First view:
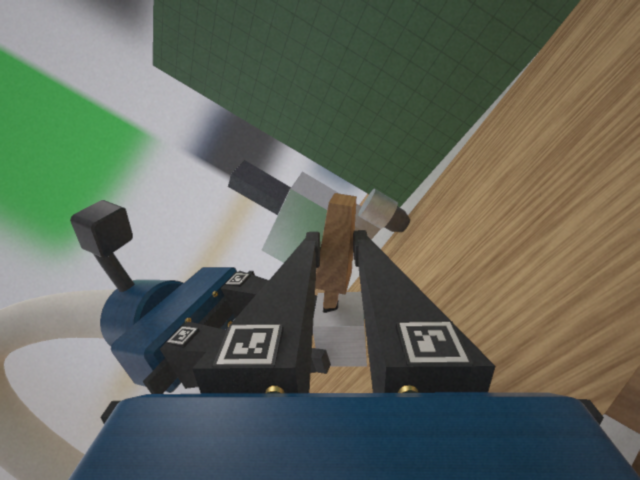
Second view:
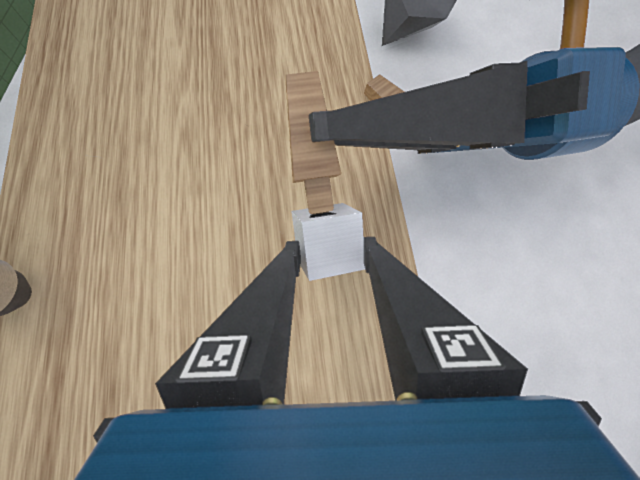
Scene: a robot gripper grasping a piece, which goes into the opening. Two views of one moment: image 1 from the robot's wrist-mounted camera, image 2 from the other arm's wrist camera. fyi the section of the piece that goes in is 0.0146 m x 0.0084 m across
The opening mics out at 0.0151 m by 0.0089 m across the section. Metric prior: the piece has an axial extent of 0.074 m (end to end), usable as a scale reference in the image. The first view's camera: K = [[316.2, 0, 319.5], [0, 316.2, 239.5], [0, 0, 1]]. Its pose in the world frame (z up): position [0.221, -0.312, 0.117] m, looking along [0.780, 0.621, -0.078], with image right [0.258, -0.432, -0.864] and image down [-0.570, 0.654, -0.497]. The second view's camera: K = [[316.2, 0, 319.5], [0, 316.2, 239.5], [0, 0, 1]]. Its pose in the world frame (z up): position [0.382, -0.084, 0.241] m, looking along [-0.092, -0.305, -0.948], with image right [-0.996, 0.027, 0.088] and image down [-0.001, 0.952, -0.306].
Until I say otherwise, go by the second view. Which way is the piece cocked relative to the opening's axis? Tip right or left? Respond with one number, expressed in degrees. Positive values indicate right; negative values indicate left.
2.6
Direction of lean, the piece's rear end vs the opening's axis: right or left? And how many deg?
Left, 2.6°
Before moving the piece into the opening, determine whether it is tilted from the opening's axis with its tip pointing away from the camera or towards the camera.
Towards
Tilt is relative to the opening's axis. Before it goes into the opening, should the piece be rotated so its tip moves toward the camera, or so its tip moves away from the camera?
It should be rotated so its tip moves away from the camera.
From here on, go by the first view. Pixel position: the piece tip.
(330, 303)
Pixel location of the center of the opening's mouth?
(331, 304)
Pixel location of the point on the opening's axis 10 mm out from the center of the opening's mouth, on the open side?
(329, 292)
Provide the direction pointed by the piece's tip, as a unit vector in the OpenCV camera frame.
[-0.08, 0.88, 0.47]
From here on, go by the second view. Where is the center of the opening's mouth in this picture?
(321, 214)
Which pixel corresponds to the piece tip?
(321, 212)
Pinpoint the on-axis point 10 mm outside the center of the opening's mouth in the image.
(319, 197)
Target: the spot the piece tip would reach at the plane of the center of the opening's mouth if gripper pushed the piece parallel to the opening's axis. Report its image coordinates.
(321, 214)
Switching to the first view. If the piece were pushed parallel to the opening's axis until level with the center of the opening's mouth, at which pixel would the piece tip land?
(331, 304)
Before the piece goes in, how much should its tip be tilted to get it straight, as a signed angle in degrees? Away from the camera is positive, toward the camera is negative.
-1.8°
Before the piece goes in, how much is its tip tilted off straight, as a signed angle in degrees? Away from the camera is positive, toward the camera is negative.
+1.8°
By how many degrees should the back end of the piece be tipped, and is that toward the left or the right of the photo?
11.1°, toward the left.
